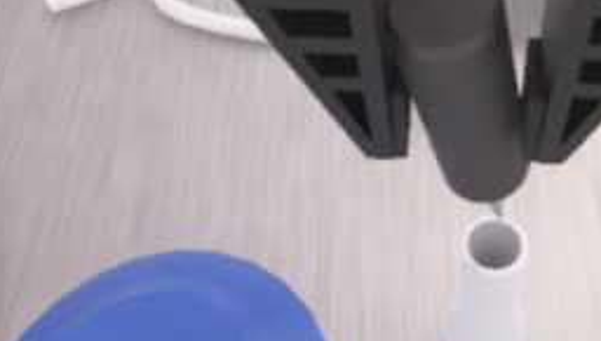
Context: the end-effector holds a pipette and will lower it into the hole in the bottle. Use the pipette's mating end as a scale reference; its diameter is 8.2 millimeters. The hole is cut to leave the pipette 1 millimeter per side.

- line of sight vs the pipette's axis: 22 deg
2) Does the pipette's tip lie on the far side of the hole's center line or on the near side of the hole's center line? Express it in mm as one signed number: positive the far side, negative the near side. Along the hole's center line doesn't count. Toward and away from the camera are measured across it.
4.7
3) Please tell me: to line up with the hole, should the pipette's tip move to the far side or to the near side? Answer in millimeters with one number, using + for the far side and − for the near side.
-4.7
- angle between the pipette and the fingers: 11 deg
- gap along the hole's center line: 2.5 mm
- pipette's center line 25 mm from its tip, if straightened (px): [510, 135]
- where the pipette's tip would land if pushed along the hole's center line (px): [499, 222]
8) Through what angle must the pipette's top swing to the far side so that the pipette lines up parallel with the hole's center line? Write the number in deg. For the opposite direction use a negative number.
10
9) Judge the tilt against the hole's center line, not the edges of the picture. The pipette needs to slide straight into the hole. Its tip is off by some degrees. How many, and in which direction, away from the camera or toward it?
10 degrees, away from the camera.
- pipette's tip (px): [500, 215]
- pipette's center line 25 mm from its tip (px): [484, 156]
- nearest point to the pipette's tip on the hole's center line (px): [495, 237]
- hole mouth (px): [494, 244]
